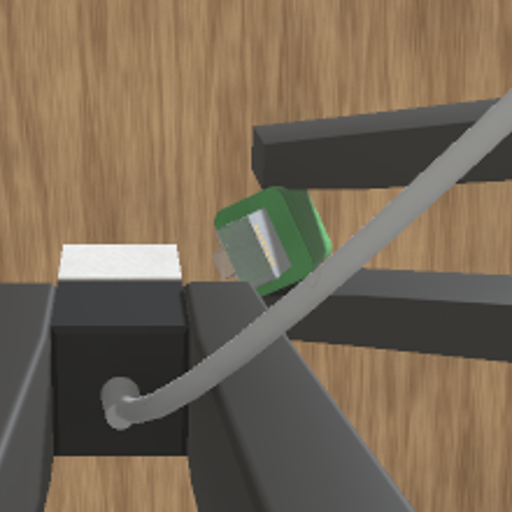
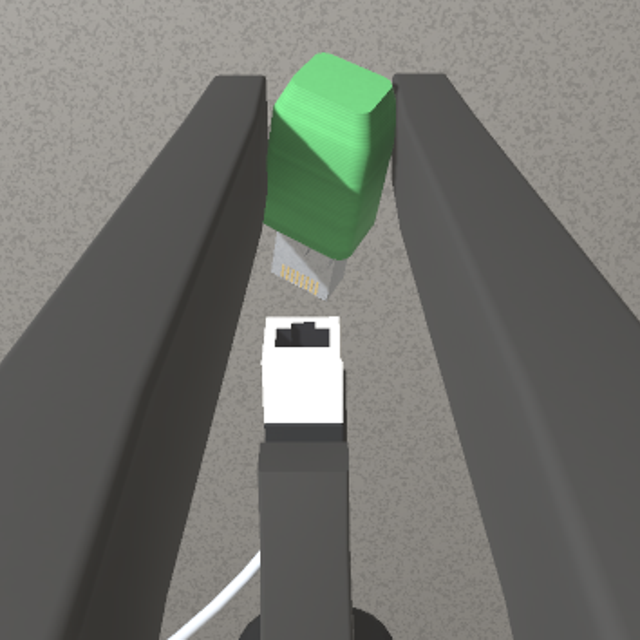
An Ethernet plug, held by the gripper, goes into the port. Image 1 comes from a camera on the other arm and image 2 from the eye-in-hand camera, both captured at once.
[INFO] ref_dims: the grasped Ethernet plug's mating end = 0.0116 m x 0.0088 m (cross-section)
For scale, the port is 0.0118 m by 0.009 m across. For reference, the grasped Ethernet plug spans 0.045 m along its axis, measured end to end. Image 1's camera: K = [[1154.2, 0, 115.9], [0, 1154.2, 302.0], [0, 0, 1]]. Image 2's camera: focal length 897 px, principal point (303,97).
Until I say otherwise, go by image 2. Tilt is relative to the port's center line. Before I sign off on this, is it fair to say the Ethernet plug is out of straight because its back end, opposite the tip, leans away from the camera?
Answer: No

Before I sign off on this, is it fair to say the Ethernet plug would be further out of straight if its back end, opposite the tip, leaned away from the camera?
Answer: No

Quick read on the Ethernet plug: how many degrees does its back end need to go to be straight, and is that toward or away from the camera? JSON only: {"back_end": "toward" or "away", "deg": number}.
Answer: {"back_end": "away", "deg": 19}

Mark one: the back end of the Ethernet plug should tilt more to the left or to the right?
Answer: left

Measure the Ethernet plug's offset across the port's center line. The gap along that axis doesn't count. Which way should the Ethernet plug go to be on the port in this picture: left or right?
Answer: left

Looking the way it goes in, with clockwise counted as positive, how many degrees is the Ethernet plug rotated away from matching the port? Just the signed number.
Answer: +27

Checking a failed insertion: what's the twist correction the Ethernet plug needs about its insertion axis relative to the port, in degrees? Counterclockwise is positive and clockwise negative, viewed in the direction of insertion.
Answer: 27°

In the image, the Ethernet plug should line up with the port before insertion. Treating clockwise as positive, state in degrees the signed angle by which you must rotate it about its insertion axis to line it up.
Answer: -27°

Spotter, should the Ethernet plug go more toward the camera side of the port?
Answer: No

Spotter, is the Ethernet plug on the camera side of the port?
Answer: Yes
